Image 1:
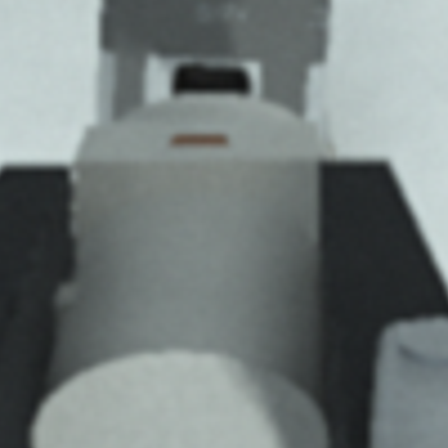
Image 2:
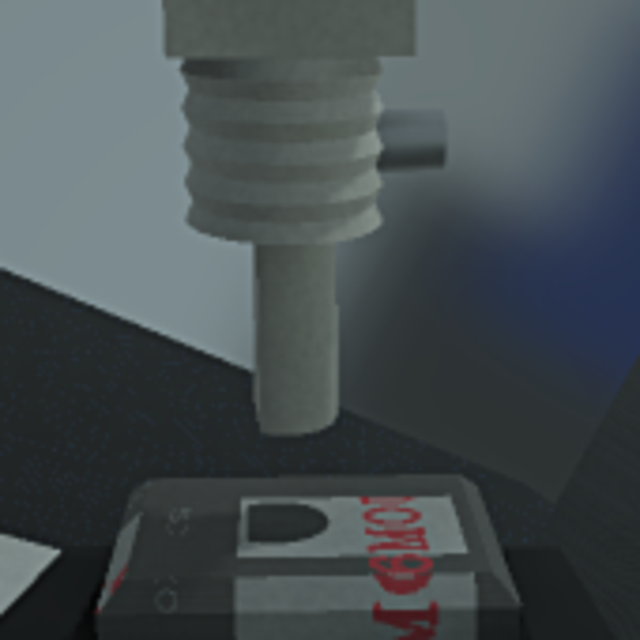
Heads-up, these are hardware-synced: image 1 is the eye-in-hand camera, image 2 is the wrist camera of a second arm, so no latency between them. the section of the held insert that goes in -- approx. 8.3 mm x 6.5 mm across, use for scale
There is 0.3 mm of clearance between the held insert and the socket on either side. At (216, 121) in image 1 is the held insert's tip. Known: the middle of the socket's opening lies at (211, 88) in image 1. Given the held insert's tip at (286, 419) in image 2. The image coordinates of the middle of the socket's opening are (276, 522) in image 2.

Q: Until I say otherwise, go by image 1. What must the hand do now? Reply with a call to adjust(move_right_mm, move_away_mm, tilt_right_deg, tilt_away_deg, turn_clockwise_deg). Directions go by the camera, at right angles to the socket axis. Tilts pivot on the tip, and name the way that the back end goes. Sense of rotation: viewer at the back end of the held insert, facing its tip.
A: adjust(-0.9, -0.9, 0, 0, 5)
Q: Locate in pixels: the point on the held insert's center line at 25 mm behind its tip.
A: (206, 203)
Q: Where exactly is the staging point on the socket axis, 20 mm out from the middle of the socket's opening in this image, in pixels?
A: (203, 144)
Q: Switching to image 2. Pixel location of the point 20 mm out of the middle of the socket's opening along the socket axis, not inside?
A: (272, 291)
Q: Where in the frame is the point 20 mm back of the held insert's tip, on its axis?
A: (282, 177)
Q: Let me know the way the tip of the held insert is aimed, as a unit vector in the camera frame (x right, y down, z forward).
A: [0.00, 0.95, 0.32]
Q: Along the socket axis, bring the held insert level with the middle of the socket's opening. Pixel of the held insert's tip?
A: (287, 517)
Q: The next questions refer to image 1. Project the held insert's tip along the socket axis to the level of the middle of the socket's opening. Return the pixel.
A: (218, 97)
